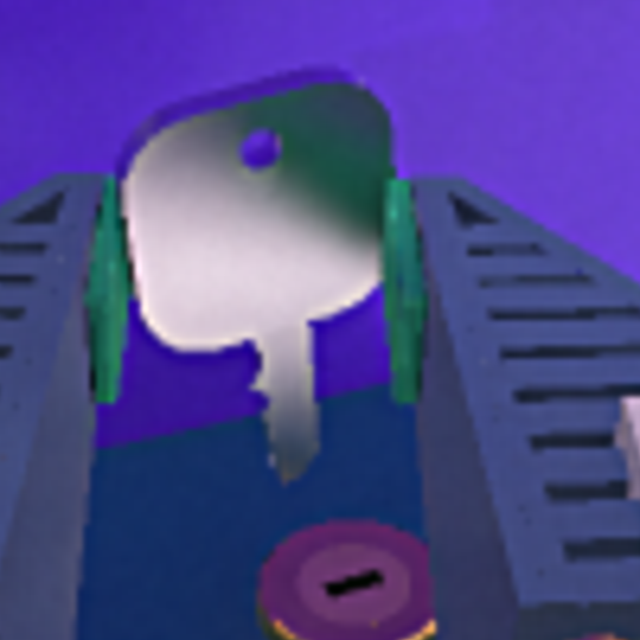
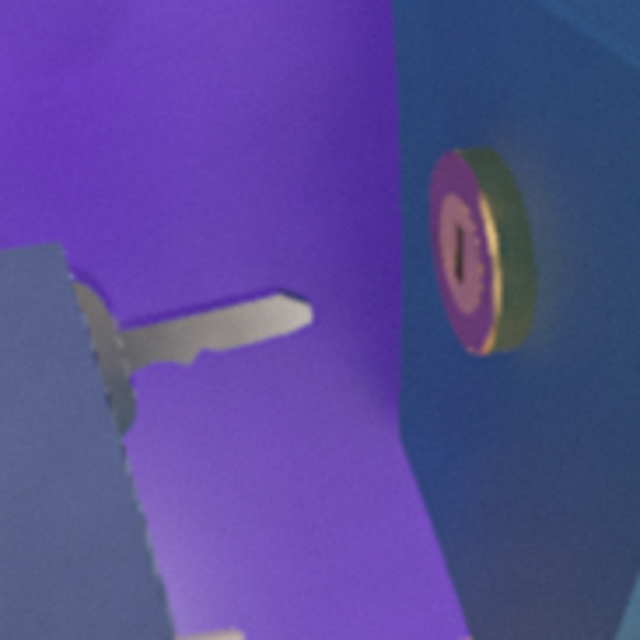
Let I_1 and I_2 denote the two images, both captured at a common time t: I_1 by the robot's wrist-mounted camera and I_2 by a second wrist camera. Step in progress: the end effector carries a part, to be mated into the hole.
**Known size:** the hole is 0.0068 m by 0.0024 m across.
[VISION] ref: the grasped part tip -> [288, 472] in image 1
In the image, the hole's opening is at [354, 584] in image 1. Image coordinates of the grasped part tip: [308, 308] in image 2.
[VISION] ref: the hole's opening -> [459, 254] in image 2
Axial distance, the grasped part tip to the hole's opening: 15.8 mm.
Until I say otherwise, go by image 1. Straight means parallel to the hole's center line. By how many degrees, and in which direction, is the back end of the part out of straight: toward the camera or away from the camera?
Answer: 2°, toward the camera

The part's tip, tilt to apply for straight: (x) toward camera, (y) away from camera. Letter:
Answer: x

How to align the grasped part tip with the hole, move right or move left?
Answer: Right

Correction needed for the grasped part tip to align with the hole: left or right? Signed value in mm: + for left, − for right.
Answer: -7.6
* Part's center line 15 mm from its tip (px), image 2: [174, 339]

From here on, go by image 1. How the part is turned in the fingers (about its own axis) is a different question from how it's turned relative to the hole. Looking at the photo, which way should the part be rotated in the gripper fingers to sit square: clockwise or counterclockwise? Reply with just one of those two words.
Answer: clockwise

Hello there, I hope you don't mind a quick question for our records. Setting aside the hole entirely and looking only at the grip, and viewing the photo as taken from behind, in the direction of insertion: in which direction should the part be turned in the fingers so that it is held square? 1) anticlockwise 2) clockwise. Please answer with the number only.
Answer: 2
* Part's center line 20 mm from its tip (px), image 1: [273, 327]
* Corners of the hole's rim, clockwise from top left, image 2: [456, 220], [464, 231], [462, 287], [455, 275]
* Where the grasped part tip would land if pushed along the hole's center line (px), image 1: [285, 573]

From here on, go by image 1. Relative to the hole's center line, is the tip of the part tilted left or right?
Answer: Right
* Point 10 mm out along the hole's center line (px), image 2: [368, 270]
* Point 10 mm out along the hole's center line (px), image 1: [358, 522]

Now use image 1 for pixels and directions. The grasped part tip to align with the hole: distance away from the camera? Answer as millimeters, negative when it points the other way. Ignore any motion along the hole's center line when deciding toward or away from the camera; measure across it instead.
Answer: -1.3

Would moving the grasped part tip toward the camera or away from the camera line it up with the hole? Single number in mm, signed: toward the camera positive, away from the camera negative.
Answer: 1.3
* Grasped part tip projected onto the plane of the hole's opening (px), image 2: [445, 284]

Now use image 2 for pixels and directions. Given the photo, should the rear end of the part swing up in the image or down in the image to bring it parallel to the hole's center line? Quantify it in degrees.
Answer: 4° up

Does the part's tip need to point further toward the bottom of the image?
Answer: Yes
